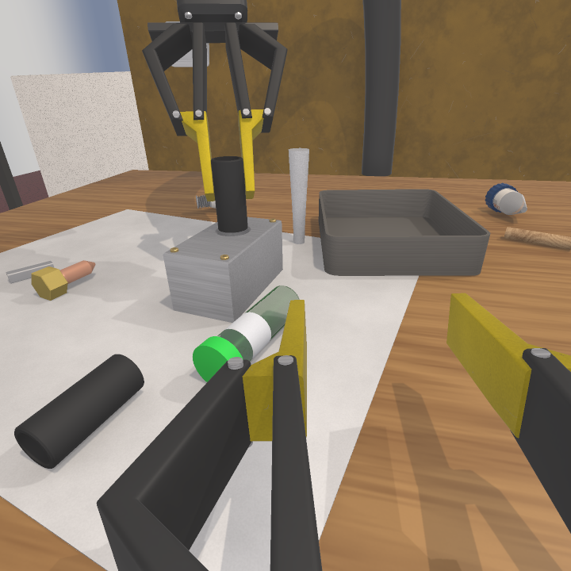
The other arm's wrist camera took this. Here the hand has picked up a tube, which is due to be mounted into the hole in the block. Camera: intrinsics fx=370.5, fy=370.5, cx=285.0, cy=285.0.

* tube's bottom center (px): [233, 227]
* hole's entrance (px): [233, 230]
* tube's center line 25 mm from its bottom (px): [230, 195]
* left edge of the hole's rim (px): [216, 231]
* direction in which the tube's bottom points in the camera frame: [0.02, 0.88, 0.47]
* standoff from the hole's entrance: 1 mm
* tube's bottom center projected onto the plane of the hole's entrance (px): [233, 229]
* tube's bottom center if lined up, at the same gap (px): [232, 228]
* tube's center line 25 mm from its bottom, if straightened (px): [230, 195]
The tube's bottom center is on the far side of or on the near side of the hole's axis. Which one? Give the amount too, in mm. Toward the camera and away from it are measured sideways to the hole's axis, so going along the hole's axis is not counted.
Unclear from this view: probably between 2 mm to the near side and 8 mm to the far side. A closer look or another angle would help.
